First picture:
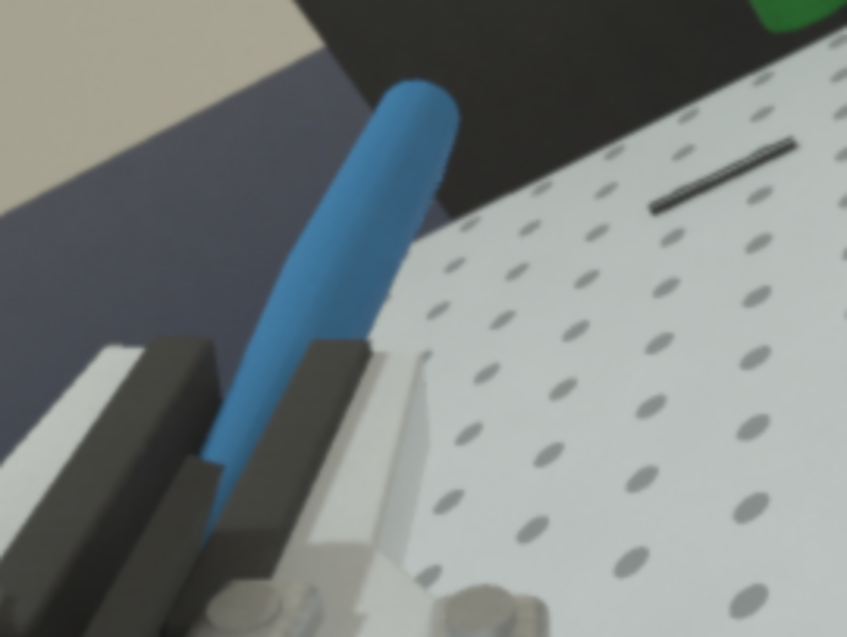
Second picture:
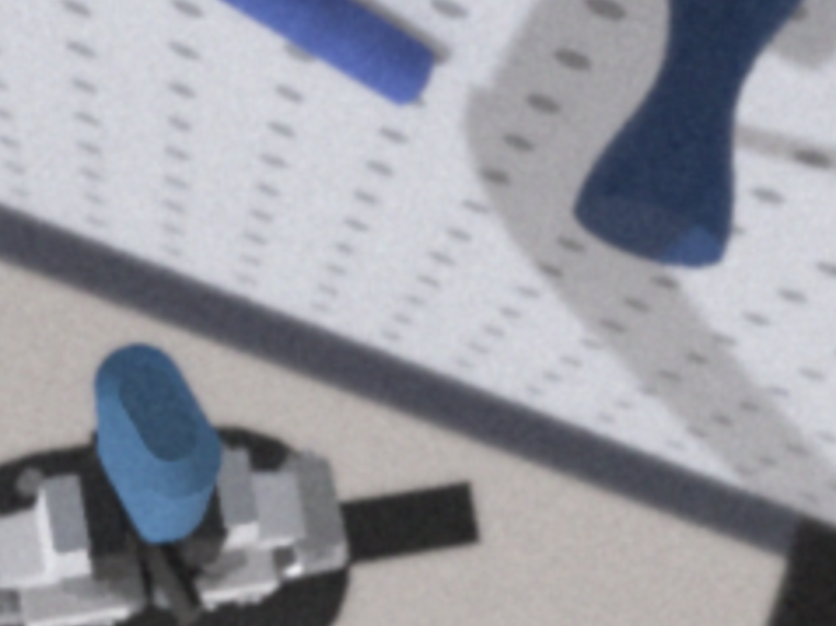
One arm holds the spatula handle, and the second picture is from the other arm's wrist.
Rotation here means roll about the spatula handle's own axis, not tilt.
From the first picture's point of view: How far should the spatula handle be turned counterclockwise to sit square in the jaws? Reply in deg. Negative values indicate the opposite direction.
20
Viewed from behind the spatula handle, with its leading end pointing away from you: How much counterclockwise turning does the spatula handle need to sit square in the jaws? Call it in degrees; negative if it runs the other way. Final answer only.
20
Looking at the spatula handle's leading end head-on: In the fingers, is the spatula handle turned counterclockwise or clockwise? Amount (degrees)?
counterclockwise, 20 degrees
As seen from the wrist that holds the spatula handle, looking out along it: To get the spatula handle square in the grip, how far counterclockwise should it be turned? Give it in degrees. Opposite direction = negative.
20
